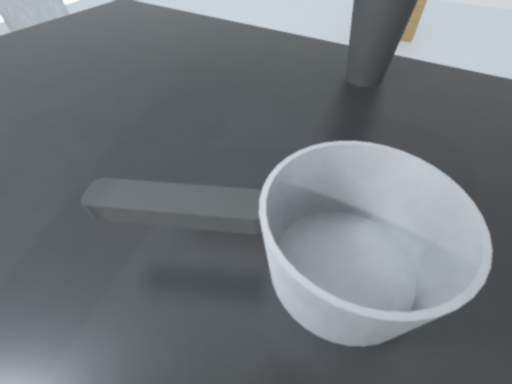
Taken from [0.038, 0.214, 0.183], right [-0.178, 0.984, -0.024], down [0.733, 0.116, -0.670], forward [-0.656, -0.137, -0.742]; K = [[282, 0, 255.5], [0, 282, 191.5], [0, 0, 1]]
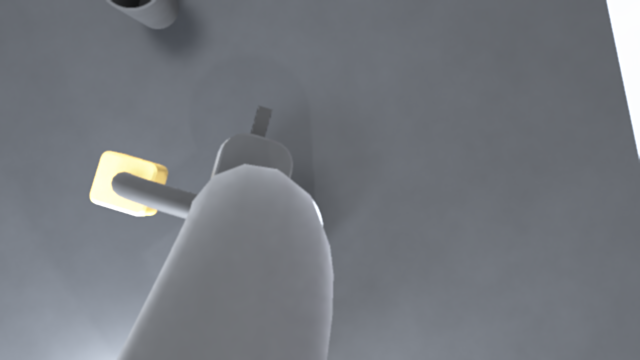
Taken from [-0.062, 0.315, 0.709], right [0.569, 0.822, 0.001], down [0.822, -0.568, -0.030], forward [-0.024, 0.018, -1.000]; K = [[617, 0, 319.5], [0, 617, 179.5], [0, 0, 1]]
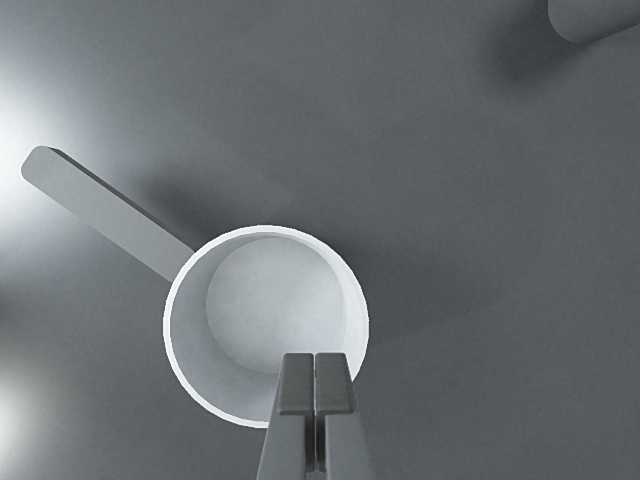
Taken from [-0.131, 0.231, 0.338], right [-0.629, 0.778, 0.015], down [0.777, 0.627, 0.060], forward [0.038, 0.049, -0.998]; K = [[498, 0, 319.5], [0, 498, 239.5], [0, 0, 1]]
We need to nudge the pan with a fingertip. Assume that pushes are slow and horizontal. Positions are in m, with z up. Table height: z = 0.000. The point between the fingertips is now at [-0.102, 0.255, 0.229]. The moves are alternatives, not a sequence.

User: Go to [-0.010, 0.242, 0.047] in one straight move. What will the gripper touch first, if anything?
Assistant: The pan

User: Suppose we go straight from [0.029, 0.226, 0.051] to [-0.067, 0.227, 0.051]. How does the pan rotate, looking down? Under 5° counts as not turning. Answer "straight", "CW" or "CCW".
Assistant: CW

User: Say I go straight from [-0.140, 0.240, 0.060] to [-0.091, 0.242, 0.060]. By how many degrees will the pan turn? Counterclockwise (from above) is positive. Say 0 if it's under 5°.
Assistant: 0

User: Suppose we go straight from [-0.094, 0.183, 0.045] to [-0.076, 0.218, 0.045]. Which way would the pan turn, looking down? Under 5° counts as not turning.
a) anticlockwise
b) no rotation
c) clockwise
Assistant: b

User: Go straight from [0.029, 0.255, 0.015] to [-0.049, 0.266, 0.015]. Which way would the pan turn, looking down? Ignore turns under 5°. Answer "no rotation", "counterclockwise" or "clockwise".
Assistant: counterclockwise

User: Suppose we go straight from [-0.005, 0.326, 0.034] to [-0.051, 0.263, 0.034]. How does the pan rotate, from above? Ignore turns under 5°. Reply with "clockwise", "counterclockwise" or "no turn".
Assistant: no turn

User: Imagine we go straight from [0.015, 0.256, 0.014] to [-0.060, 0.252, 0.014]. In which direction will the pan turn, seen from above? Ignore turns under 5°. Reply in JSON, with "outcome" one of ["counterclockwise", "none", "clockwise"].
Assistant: {"outcome": "counterclockwise"}

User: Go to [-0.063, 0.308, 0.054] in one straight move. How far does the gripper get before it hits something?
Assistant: About 0.173 m

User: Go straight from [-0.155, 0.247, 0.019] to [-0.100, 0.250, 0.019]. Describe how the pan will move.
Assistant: It slides along with almost no turn.
